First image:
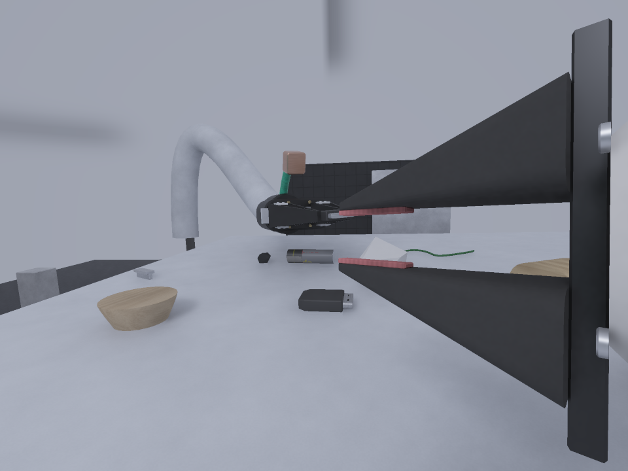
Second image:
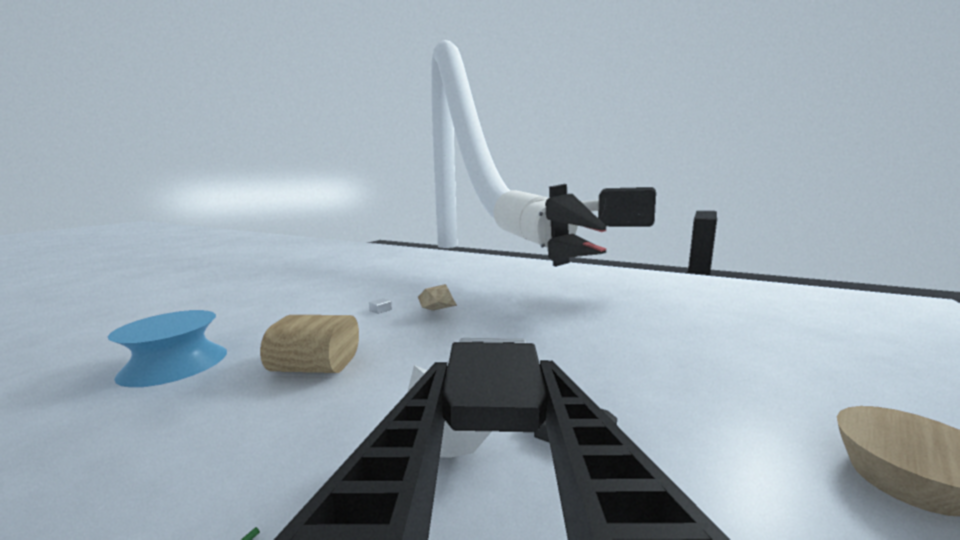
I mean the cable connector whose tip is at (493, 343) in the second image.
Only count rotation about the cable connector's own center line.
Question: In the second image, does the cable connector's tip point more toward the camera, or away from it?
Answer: Away
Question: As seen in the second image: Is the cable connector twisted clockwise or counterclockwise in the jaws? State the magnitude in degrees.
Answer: Clockwise, 2 degrees
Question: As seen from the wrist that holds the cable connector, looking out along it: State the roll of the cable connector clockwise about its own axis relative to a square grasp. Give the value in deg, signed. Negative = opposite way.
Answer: 2
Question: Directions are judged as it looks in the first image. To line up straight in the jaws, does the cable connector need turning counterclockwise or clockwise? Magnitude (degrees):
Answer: Clockwise, 2 degrees
